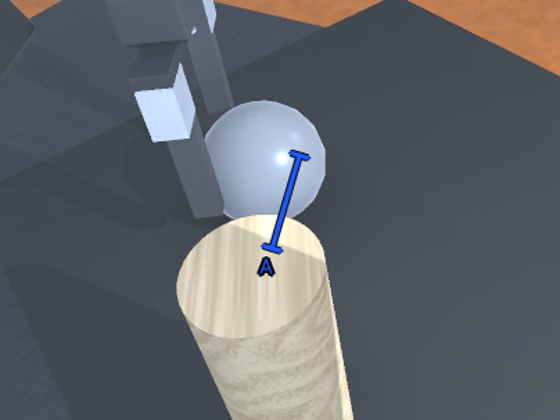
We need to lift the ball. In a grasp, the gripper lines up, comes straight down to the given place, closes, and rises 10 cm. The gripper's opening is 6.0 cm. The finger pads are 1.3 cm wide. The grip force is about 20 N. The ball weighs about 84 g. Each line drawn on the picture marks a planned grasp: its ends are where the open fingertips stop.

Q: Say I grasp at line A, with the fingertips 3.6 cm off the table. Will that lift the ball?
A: No
